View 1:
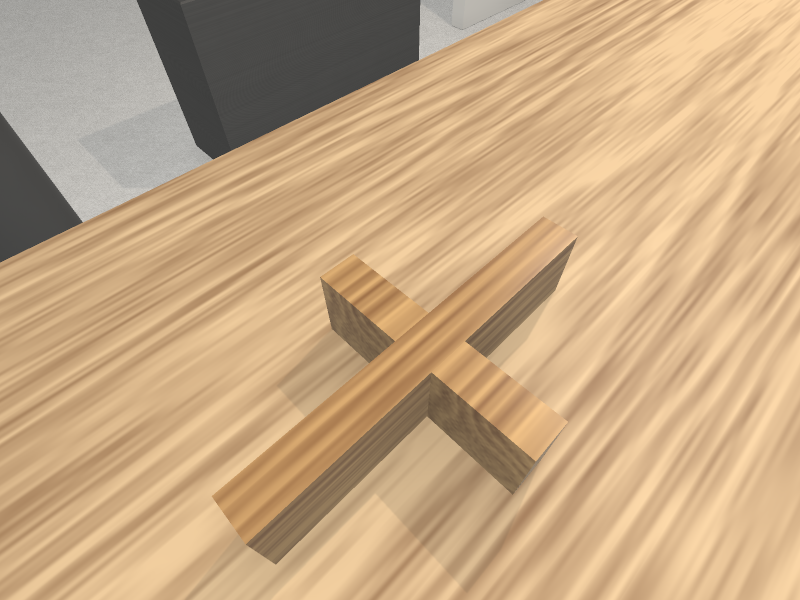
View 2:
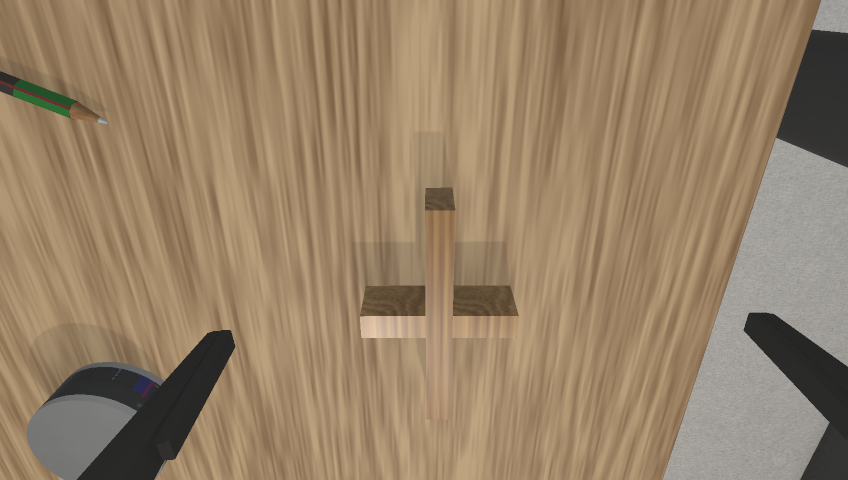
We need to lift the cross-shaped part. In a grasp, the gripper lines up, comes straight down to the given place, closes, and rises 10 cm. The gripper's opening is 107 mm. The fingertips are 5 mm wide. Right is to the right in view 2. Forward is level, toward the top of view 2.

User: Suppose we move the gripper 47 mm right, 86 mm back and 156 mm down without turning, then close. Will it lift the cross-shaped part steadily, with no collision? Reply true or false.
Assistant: false
